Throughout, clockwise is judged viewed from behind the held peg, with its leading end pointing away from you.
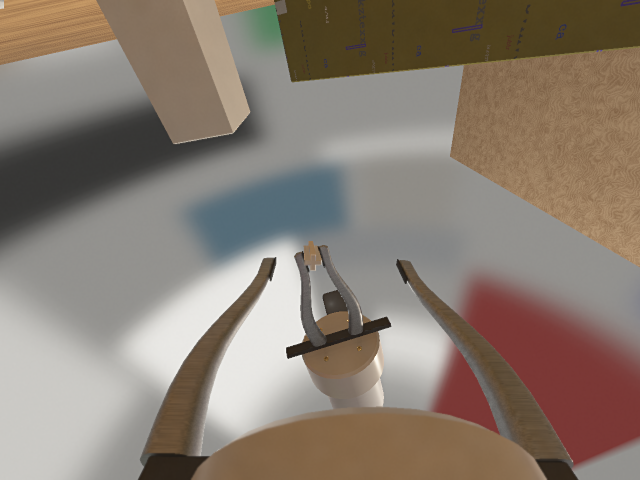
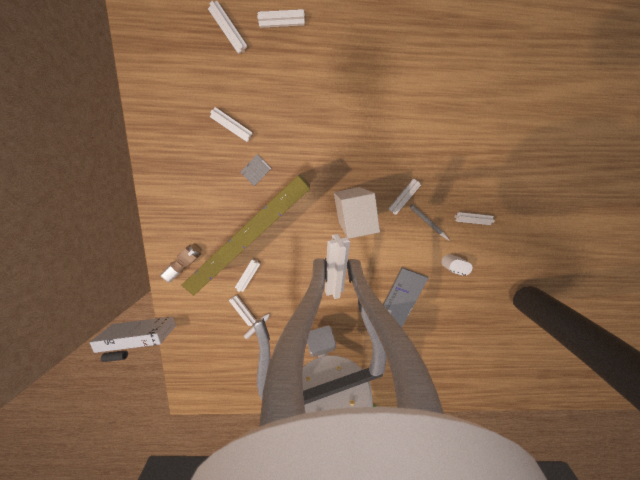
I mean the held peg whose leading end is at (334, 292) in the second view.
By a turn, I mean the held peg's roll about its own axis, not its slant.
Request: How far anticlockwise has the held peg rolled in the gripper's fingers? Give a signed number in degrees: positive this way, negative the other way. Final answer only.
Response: 18
